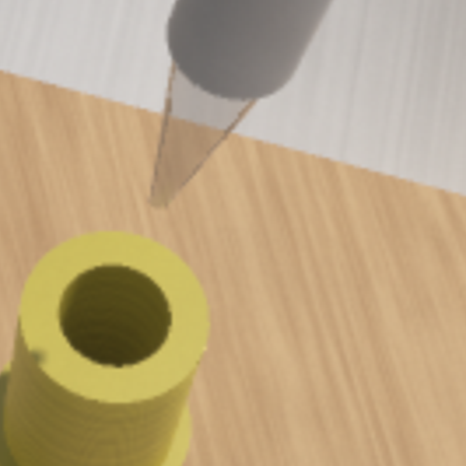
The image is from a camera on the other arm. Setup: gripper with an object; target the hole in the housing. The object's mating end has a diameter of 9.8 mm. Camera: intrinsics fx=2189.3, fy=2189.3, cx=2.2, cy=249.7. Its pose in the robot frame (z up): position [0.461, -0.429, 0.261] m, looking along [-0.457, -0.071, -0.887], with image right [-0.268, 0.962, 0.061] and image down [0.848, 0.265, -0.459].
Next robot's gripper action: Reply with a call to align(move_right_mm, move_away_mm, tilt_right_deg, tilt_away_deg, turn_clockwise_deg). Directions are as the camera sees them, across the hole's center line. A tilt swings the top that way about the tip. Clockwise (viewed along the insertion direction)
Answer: align(-1.5, -0.9, -5, -1, 0)
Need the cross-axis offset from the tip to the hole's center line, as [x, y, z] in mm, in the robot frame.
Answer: [0.9, -1.5, 0.0]
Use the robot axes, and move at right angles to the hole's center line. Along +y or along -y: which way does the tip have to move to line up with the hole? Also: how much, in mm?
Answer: -y, 1 mm
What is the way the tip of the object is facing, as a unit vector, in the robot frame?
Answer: [0.02, -0.09, -1.00]
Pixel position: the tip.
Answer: [158, 200]
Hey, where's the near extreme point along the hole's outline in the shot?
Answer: [102, 365]
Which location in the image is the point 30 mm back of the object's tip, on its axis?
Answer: [235, 36]
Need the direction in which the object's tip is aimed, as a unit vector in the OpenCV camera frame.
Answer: [-0.16, 0.45, 0.88]
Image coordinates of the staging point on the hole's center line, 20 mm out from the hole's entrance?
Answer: [136, 228]
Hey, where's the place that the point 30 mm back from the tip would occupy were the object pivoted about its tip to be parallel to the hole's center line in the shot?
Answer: [202, 32]
